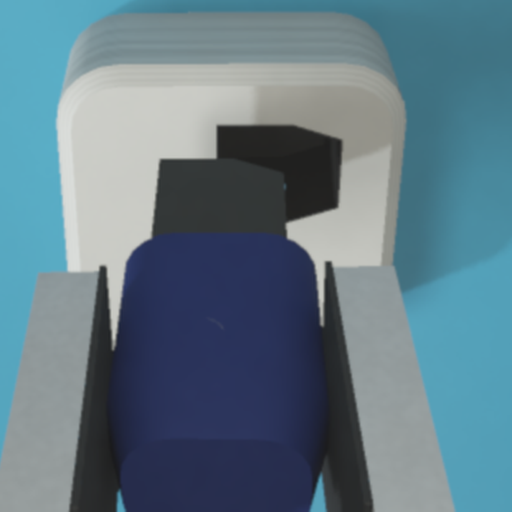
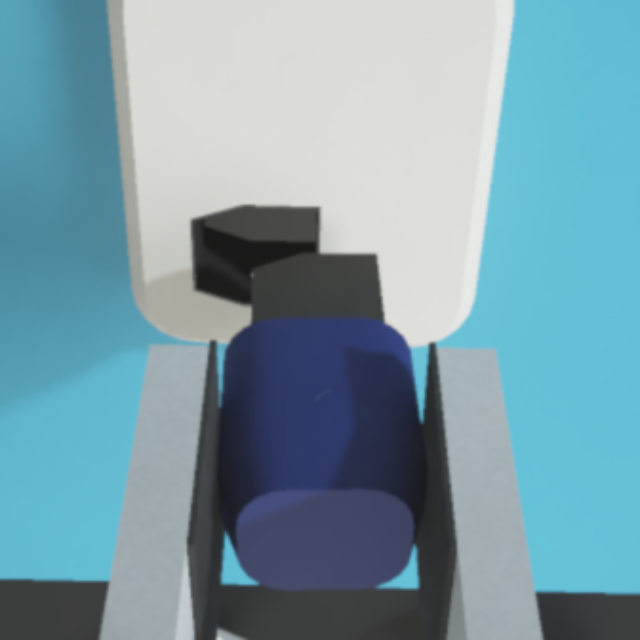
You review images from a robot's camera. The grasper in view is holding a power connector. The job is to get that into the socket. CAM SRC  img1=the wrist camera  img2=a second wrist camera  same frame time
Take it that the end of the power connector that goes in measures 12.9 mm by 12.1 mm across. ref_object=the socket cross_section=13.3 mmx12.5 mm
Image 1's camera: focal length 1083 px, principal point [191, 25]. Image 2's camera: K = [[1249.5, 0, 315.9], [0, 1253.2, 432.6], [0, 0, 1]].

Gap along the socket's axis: 7 mm
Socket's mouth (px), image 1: [278, 174]
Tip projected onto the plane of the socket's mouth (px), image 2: [314, 265]
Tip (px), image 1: [222, 203]
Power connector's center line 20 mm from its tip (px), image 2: [319, 422]
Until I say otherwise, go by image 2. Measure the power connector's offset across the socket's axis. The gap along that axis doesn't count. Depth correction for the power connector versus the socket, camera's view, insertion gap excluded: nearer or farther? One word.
nearer
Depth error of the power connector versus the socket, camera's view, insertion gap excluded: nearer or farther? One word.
farther
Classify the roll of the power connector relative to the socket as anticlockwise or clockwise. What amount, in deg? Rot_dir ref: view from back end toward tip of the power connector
1° anticlockwise
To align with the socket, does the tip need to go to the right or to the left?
Left
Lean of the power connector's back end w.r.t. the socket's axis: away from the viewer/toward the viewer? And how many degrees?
2° toward
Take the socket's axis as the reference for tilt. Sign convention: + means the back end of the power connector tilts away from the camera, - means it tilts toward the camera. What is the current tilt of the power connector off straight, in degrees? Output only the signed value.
-2
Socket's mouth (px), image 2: [255, 257]
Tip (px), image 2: [314, 301]
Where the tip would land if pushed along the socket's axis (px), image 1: [221, 168]
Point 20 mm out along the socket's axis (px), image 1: [292, 294]
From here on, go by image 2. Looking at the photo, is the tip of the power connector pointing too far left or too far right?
It's pointing too far left.
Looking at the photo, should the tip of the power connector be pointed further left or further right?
It should be pointed further right.
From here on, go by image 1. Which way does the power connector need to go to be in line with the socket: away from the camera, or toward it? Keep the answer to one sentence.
It needs to go away from the camera.
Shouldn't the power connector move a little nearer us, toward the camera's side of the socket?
No
